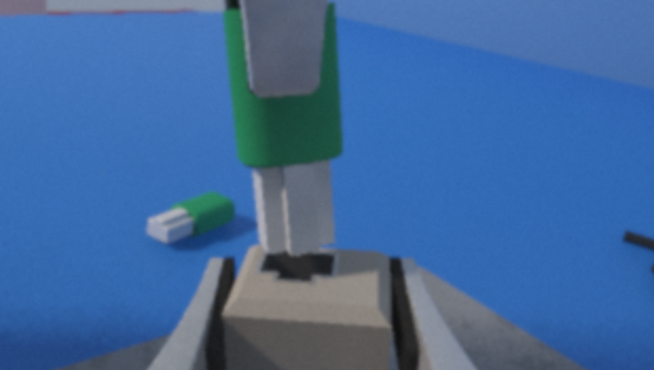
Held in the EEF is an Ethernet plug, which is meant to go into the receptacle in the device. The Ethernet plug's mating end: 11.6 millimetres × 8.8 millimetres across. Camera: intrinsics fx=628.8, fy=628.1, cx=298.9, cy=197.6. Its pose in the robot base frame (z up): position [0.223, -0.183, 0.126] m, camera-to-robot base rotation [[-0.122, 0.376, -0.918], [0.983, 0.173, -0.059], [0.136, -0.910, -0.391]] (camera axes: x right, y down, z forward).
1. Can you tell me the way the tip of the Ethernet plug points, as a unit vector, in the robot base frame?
[0.10, 0.22, -0.97]
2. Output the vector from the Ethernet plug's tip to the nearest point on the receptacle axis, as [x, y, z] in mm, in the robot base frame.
[0.0, 0.3, 0.0]
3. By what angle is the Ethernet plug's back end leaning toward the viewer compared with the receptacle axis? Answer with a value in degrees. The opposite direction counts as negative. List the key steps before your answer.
If it were straight, the Ethernet plug would be seen about 62° from end-on
It's seen about 70° from end-on
Its back end leans 70 - 62 = 8° away from the viewer, so its tip points toward the viewer
Final answer: -8
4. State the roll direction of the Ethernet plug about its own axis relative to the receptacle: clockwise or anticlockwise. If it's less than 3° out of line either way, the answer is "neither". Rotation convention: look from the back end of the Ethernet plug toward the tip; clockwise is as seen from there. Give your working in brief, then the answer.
Across its tip, its midline runs from (263, 248) to (329, 237)
Matched to the receptacle, that would run from (263, 243) to (330, 242)
So it's rolled about 23° anticlockwise
Final answer: Anticlockwise
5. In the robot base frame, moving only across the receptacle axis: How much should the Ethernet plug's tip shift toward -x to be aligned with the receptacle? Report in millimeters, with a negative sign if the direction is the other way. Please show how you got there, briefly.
Move to the right ≈ 0.3 mm, along [-0.13, 0.98, 0.14]
Move away from the viewer ≈ 0.0 mm, along [-0.99, -0.13, 0.02]
x: 0.3 × -0.13 + 0.0 × -0.99 = 0.0 mm
Final answer: 0.0
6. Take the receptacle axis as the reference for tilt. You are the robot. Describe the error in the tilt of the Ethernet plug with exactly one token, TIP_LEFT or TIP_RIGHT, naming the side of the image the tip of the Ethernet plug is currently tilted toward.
TIP_RIGHT
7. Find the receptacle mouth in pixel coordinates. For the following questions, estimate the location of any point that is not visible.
(298, 262)
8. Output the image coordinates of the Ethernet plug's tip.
(296, 243)
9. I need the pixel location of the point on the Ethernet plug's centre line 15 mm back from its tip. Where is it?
(290, 157)
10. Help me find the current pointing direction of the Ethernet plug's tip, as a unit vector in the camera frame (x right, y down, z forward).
[0.07, 0.96, 0.28]
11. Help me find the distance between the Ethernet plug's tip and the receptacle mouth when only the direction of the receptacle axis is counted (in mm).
3.8 mm
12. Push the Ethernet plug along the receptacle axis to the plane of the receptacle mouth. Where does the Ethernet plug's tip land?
(296, 262)
